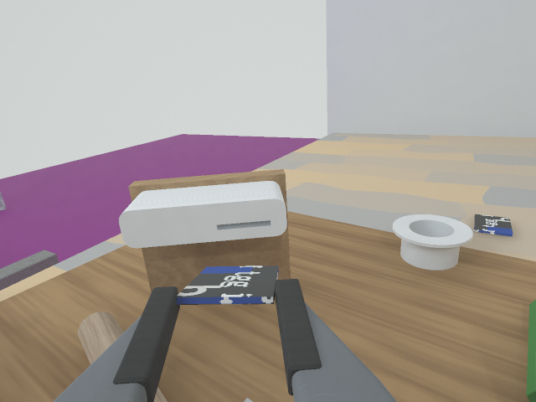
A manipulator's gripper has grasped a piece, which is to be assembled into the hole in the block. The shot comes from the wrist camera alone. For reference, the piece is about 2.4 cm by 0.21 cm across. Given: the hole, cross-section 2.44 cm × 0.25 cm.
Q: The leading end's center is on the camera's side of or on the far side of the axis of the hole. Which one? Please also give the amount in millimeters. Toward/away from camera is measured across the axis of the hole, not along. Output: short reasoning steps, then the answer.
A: Leading end at (242, 269), hole at (243, 225)
Gap along the axis ≈ 43.2 mm
Pushed straight in, it lands at (243, 219)
Its miss has a component of 6.0 px towards the camera
Scale that way ≈ 2.05 px/mm
Offset = 6.0 / 2.05 = 2.9 mm
Answer: 2.9 mm to the camera's side

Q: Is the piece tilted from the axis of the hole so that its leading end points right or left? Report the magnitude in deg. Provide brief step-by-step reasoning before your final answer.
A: Leading end at (242, 269)
30 mm back along its center line: (225, 297)
If it were straight, that would be at (241, 330)
The difference has a component of 16.0 px left
At about 4.0 px/mm, that's 16.0 / 4.0 = 4.0 mm
Its rear end leans asin(4.0 / 30) = 8° that way, so its leading end points right
Answer: 8 degrees right

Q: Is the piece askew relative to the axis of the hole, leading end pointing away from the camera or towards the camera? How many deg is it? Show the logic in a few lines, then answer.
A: Leading end at (242, 269)
30 mm back along its center line: (225, 297)
If it were straight, that would be at (241, 330)
The difference has a component of 28.8 px towards the camera
At about 3.32 px/mm, that's 28.8 / 3.32 = 8.7 mm
Its rear end leans asin(8.7 / 30) = 17° that way, so its leading end points away from the camera
Answer: 17 degrees away

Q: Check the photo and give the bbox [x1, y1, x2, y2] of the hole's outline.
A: [216, 220, 270, 230]

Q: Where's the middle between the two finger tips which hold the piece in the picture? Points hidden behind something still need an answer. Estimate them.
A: (227, 294)

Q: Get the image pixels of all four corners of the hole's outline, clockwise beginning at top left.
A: (216, 225), (270, 220), (270, 225), (217, 230)

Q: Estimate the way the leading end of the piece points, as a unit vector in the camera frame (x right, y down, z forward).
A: [0.07, -0.04, 1.00]
